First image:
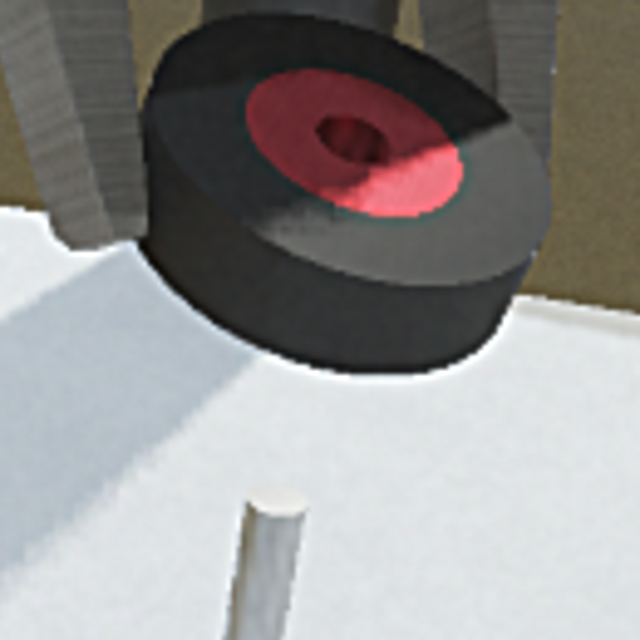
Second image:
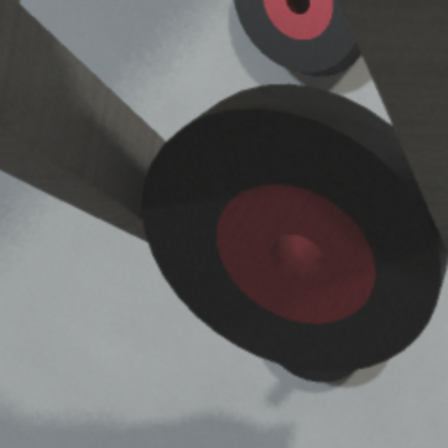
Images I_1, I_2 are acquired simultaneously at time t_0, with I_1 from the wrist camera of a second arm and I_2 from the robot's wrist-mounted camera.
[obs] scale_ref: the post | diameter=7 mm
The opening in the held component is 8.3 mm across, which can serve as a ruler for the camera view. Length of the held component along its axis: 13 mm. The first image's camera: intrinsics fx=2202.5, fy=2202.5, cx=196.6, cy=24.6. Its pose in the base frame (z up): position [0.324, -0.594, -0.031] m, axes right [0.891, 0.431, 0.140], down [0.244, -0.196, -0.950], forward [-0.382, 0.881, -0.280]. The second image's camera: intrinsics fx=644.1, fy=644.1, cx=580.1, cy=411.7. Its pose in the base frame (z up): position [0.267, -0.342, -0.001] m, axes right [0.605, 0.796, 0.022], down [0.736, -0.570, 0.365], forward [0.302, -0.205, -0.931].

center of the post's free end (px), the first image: (276, 499)
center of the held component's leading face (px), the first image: (314, 234)
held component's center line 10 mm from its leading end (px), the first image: (343, 164)
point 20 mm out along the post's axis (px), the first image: (304, 337)
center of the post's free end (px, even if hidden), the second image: (373, 216)
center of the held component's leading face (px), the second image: (322, 222)
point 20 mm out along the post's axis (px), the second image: (344, 224)
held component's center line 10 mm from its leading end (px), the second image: (304, 249)
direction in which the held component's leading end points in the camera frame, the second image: [-0.02, -0.65, 0.76]
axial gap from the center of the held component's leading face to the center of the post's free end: 31.6 mm
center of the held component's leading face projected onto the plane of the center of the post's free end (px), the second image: (372, 209)
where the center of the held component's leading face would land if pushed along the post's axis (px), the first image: (270, 493)

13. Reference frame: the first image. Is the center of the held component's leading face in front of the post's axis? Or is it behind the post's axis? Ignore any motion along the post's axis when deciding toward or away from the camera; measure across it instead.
behind

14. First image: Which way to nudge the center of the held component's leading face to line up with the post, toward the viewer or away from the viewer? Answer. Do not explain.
toward

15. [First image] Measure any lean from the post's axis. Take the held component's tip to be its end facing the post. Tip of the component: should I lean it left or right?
Right.

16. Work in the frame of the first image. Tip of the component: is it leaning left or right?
Left.

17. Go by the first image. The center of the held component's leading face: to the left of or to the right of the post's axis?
left

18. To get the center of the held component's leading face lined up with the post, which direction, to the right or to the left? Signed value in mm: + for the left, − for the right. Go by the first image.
-0.8

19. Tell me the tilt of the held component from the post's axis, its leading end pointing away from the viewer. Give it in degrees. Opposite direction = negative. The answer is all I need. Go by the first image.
16.1

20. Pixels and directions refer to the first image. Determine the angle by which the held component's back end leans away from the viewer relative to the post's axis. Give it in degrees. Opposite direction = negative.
-16.1
